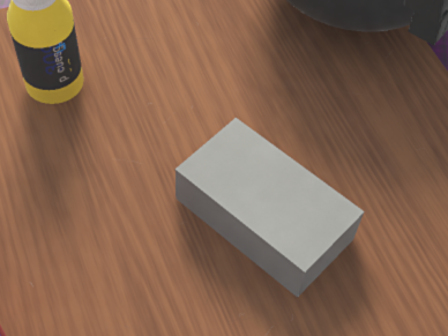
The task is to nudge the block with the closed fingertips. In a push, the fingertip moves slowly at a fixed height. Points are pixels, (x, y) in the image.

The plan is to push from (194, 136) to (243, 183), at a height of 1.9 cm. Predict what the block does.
It slides along with almost no turn.
